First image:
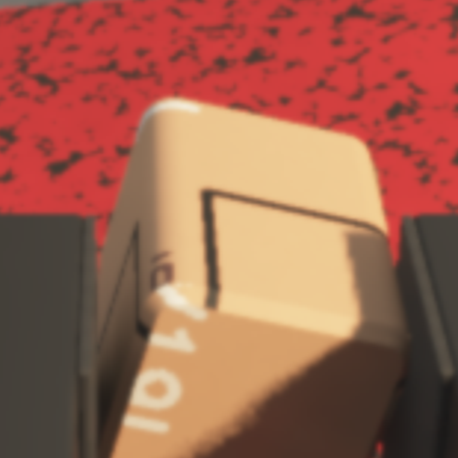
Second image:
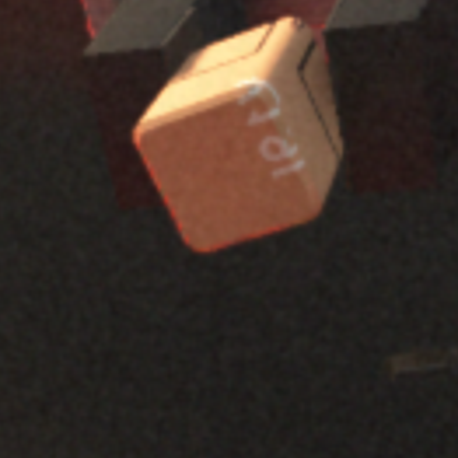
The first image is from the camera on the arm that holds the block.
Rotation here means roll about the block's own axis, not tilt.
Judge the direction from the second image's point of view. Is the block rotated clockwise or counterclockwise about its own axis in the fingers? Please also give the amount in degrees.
counterclockwise, 14°
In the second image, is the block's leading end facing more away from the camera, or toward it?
toward
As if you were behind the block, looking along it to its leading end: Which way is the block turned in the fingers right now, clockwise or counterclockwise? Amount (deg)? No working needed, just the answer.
clockwise, 14°
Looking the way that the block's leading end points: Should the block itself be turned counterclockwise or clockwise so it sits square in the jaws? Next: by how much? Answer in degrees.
counterclockwise, 14°
